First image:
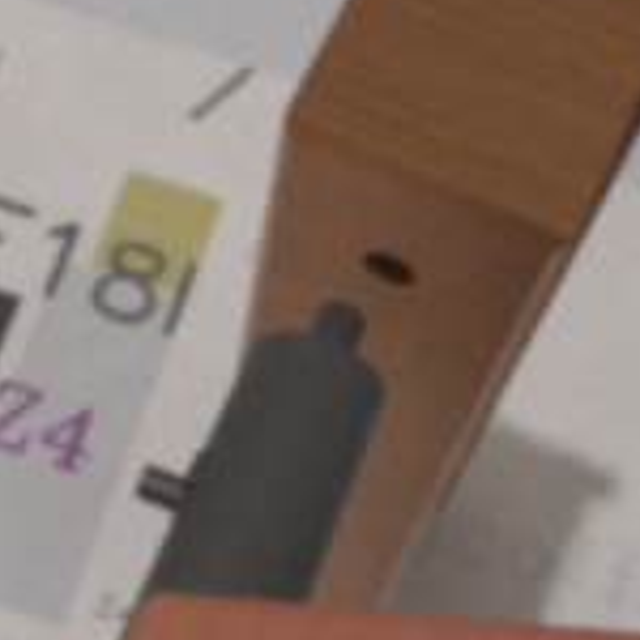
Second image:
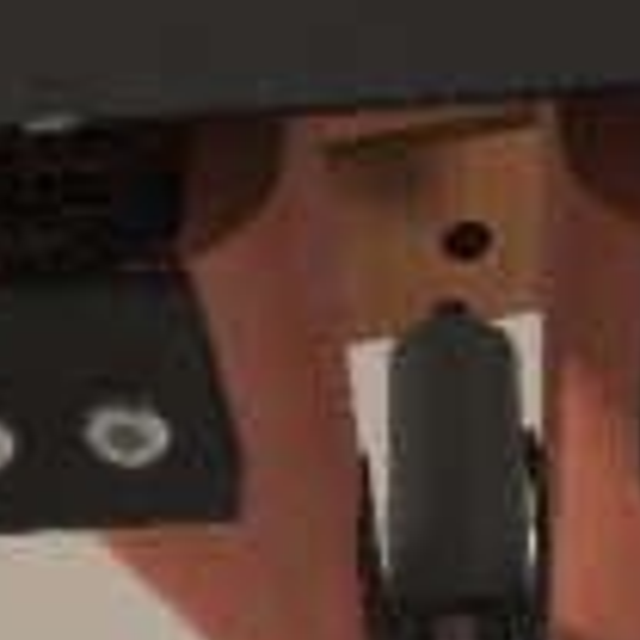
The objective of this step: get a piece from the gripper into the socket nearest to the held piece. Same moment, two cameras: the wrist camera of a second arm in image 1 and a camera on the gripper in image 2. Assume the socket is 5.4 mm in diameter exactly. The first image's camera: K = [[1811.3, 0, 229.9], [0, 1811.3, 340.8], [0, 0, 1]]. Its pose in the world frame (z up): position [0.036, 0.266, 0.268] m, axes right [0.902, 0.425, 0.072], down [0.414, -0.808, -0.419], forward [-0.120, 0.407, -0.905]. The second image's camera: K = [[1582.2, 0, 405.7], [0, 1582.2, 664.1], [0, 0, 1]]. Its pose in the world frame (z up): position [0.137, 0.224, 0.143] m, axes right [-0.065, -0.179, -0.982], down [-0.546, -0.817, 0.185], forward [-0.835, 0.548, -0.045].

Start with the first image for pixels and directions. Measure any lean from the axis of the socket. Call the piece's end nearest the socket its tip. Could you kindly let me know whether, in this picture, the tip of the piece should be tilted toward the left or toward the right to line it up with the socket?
The tip should be tilted toward the right.
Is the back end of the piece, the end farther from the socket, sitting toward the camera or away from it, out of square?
Toward the camera
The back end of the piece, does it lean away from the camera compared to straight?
No
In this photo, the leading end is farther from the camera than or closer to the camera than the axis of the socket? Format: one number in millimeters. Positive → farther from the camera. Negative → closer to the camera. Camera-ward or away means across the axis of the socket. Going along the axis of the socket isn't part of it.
-3.2
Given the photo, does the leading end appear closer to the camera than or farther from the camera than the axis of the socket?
closer
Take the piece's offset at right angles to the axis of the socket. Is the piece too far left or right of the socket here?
left
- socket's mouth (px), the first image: [389, 269]
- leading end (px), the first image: [341, 318]
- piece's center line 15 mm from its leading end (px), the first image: [285, 452]
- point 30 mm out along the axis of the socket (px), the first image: [251, 550]
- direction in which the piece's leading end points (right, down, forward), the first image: [0.35, -0.75, 0.56]
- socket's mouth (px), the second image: [466, 241]
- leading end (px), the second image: [450, 315]
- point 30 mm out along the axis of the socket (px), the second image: [533, 463]
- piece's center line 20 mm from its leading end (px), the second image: [456, 461]
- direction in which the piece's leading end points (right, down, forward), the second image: [-0.01, -0.80, 0.60]
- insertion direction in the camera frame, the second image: [-0.18, -0.82, 0.55]
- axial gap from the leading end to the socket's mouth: 8.2 mm
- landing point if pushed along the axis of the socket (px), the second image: [435, 259]
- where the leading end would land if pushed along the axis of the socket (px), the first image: [378, 244]
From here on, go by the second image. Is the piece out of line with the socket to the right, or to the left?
left
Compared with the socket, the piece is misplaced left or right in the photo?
Left
